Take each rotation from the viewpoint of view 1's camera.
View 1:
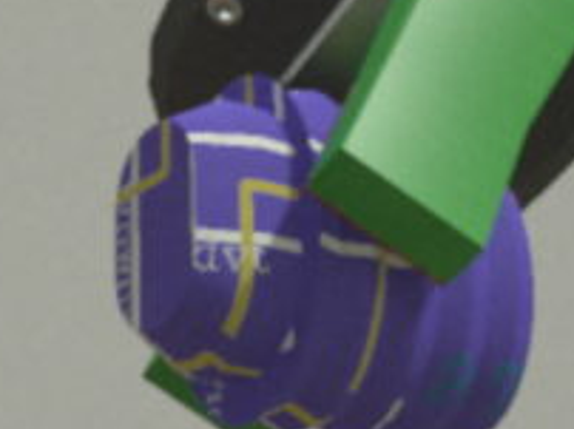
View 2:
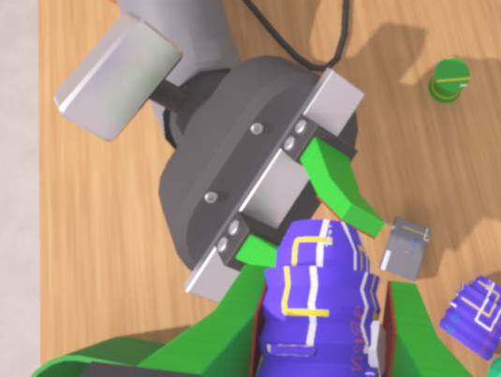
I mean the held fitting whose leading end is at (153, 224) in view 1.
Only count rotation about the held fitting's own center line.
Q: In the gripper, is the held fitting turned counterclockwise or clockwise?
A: clockwise

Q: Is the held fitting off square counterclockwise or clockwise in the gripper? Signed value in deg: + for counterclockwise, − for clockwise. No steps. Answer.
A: -17
